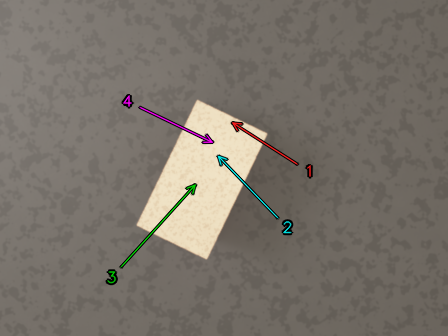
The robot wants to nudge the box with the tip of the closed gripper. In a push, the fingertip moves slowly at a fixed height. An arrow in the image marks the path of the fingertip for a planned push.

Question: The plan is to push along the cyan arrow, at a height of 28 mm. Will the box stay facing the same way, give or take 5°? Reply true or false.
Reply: false
